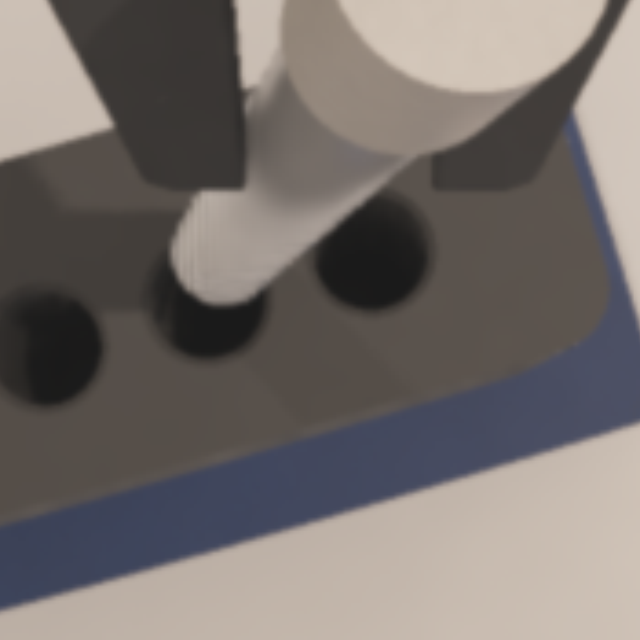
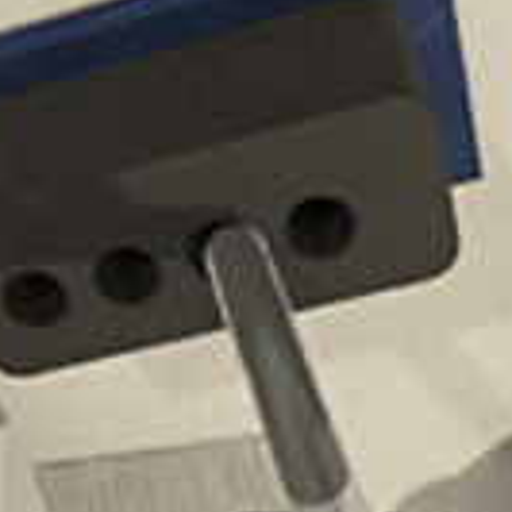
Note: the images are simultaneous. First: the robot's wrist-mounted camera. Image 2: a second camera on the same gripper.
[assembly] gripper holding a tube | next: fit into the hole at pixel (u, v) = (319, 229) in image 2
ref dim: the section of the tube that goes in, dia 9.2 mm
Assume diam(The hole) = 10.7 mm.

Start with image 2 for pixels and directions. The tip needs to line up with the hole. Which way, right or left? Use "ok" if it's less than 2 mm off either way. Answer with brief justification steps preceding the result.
Tip at [234, 250], hole at [319, 229]
Gap along the axis ≈ 5.5 mm
Pushed straight in, it lands at [233, 233]
Its miss has a component of 85.9 px left
Scale that way ≈ 6.49 px/mm
Offset = 85.9 / 6.49 = 13.2 mm
=> Right
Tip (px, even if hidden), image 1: [223, 253]
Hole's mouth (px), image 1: [371, 251]
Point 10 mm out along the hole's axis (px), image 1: [372, 238]
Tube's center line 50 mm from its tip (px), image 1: [293, 166]
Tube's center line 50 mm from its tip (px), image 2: [304, 445]
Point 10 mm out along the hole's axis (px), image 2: [324, 260]
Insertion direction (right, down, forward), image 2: [0.03, -0.59, 0.80]
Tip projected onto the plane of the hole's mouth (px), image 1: [226, 260]
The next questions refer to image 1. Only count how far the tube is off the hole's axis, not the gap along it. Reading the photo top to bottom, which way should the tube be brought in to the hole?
Toward the top
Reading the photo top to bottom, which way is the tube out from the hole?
Toward the bottom
